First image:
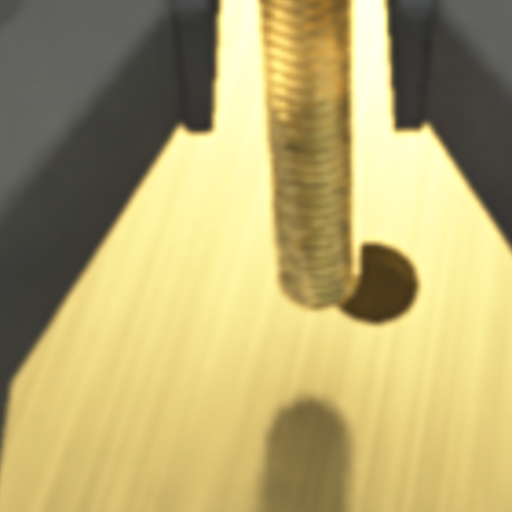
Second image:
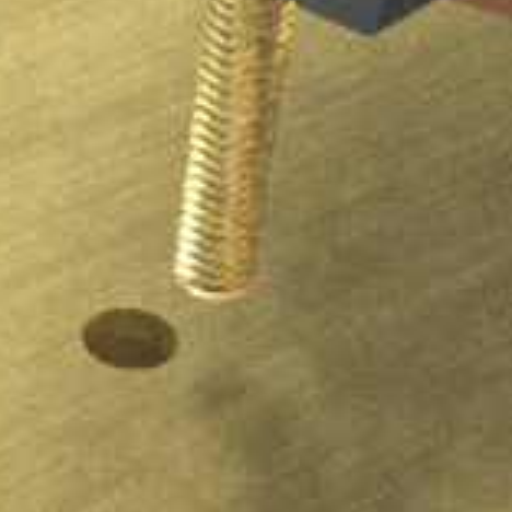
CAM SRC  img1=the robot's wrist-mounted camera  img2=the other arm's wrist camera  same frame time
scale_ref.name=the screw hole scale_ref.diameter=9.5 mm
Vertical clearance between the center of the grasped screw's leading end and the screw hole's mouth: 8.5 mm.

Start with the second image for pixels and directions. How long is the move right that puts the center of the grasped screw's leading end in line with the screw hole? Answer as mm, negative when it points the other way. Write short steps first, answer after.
Lower end at (213, 276), screw hole at (130, 338)
Gap along the axis ≈ 8.5 mm
Pushed straight in, it lands at (204, 343)
Its miss has a component of 74.5 px right
Scale that way ≈ 10.23 px/mm
Offset = 74.5 / 10.23 = 7.3 mm
So: -7.3
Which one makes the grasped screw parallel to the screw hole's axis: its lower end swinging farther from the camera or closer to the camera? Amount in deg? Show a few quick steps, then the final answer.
If it were straight, the grasped screw would be seen about 52° from end-on
It's seen about 51° from end-on
Its rear end leans 52 - 51 = 1° closer to the camera, so its lower end points farther from the camera
So: 1 degree closer
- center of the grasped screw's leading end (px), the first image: (316, 275)
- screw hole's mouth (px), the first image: (373, 282)
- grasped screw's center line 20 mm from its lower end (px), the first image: (311, 142)
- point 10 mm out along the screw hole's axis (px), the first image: (375, 225)
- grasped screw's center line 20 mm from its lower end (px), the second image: (236, 109)
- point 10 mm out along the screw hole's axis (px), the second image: (138, 259)
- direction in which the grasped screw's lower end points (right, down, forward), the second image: [0.01, 0.80, 0.61]
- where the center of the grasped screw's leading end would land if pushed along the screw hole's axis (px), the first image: (317, 323)
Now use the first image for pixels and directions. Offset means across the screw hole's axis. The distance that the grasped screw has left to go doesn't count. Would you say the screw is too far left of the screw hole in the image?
Yes
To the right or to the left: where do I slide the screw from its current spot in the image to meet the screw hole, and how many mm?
To the right, 5.6 mm
